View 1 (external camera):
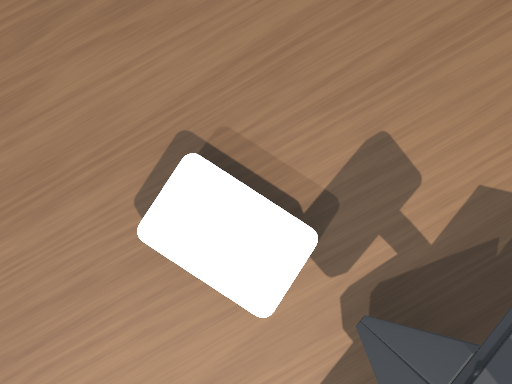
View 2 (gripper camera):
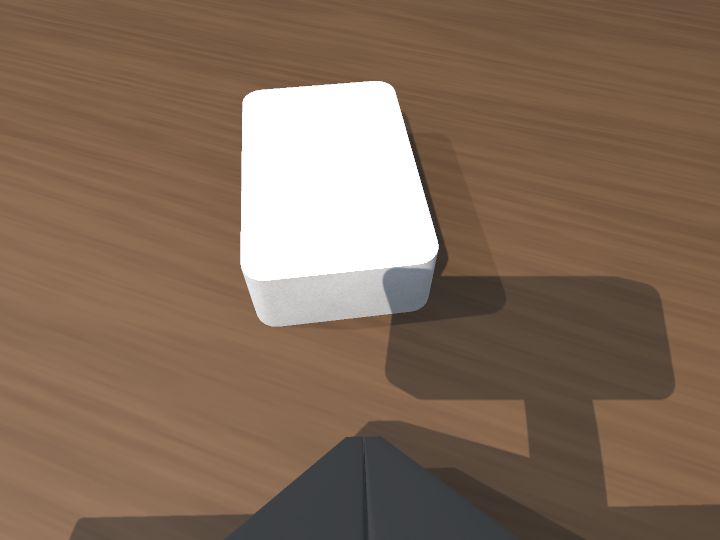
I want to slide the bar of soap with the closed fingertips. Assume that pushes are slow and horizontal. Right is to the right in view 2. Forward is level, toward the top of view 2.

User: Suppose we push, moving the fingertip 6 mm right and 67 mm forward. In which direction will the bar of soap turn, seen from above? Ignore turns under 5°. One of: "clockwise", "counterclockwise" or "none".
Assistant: counterclockwise

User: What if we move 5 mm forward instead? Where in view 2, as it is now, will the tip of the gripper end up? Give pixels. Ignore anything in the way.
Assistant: [363, 437]
